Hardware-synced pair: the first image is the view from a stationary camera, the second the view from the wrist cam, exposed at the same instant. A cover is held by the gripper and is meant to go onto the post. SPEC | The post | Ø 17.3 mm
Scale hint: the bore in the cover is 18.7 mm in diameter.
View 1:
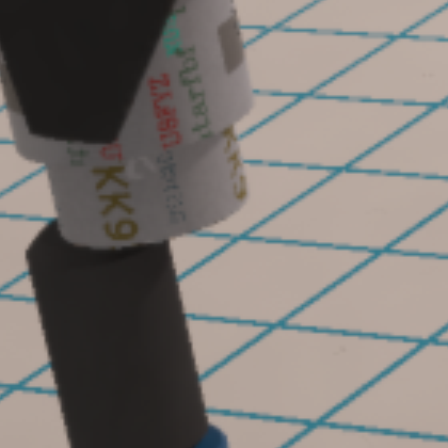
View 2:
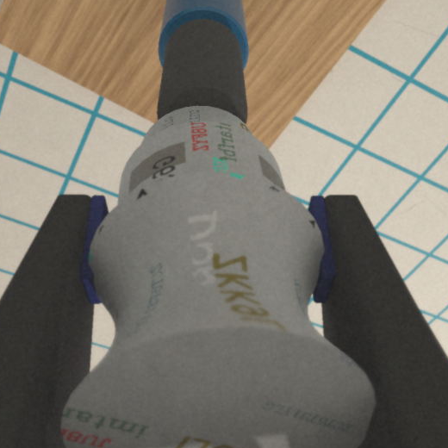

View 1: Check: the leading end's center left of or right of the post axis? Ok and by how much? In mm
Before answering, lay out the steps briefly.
Leading end at (155, 214), post at (92, 225)
Gap along the axis ≈ 0.8 mm
Pushed straight on, it lands at (156, 220)
Its miss has a component of 64.3 px right
Scale that way ≈ 8.33 px/mm
Offset = 64.3 / 8.33 = 7.7 mm
Answer: right, 7.7 mm

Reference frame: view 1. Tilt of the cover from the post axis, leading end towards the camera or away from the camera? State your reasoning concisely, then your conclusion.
If it were straight, the cover would be seen about 70° from end-on
It's seen about 73° from end-on
Its rear end leans 73 - 70 = 3° away from the camera, so its leading end points towards the camera
Answer: towards

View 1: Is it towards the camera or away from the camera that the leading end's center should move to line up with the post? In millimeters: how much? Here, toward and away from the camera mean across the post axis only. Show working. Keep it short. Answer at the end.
View 1: leading end at (155, 214), post at (92, 225)
View 2: leading end at (198, 158), post at (202, 119)
Let g be the gap along the axis, d the offset away from view 1's camera, and s the offset to the right in view 1
s ≈ 7.7 mm
In view 1 it looks -0.3 mm out along the axis: 0.94 g + 0.35 d = -0.3
In view 2 it looks -0.5 mm across the axis (right is positive): 0.95 d + 0.3 s = -0.5
Solving: g = 0.8 mm, d = -3.0 mm
Answer: away, 3.0 mm

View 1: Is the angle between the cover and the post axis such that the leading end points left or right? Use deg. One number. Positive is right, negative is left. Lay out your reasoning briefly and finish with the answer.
Leading end at (155, 214)
10 mm back along its center line: (138, 136)
If it were straight, that would be at (138, 138)
The difference has a component of 0.0 px right
At about 8.39 px/mm, that's 0.0 / 8.39 = 0.0 mm
Its rear end leans asin(0.0 / 10) = 0° that way
Answer: 0
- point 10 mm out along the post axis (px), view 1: (75, 150)
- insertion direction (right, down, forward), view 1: [0.14, 0.92, 0.37]
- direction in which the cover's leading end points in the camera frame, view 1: [0.16, 0.94, 0.32]
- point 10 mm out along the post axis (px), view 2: (201, 148)
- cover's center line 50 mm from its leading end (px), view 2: (216, 371)
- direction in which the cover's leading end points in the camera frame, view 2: [-0.08, -0.62, 0.78]
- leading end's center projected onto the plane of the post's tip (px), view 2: (199, 156)

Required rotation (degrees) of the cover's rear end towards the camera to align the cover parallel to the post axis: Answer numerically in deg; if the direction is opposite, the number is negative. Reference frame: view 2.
-1
